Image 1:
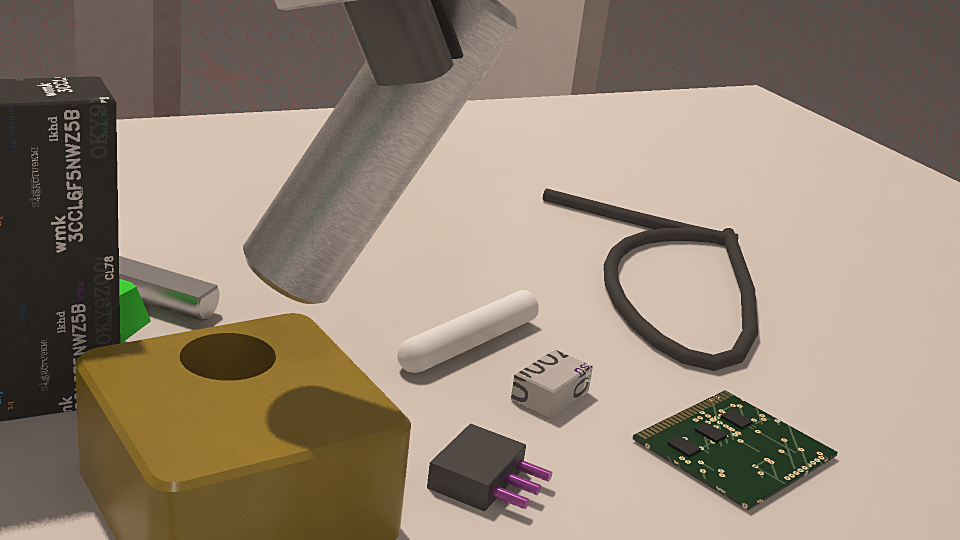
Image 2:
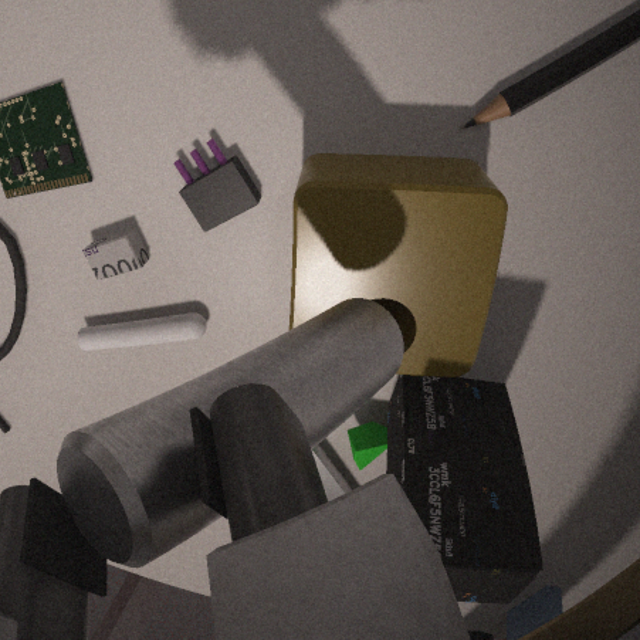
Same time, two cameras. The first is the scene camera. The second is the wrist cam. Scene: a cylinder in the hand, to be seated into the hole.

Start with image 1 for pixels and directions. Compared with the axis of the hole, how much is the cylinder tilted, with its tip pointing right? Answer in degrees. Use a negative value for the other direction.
-29.5
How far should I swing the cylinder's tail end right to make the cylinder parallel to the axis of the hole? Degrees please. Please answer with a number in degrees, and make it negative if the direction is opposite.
-29.5
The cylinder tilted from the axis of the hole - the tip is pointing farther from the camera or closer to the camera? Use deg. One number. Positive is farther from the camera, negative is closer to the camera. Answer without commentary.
-3.4
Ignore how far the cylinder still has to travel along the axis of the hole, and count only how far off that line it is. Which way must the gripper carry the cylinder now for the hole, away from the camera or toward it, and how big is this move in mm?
Away from the camera, 12.0 mm.
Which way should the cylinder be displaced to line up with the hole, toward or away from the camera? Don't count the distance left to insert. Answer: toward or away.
away
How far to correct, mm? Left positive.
13.3 mm
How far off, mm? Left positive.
-13.3 mm
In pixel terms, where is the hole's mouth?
(228, 355)
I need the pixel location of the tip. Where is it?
(282, 277)
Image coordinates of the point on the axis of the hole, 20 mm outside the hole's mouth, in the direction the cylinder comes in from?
(229, 291)
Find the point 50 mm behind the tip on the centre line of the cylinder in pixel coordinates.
(390, 118)
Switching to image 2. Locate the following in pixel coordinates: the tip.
(364, 341)
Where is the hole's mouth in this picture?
(379, 331)
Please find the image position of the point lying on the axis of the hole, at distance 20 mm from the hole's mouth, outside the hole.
(380, 368)
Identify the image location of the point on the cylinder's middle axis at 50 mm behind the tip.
(249, 420)
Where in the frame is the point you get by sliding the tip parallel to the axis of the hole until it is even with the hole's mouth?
(364, 287)
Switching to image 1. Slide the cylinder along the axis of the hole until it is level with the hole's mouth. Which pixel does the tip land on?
(277, 379)
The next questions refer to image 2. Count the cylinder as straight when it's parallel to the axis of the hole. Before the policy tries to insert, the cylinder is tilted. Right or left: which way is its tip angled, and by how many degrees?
Right, 26.3 degrees
